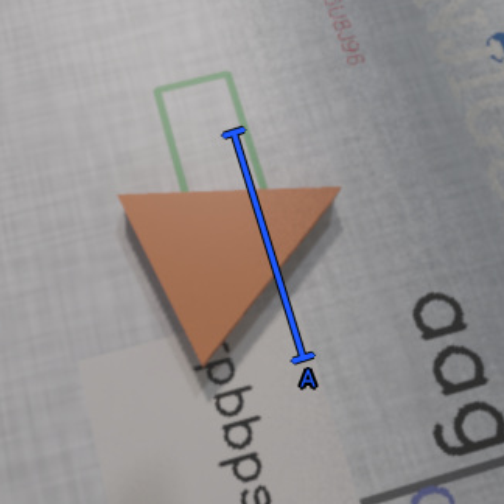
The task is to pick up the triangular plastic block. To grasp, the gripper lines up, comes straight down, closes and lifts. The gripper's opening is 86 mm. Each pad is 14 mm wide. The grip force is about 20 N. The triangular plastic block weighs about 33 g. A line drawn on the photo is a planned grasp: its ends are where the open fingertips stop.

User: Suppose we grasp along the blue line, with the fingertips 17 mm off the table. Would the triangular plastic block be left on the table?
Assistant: Yes
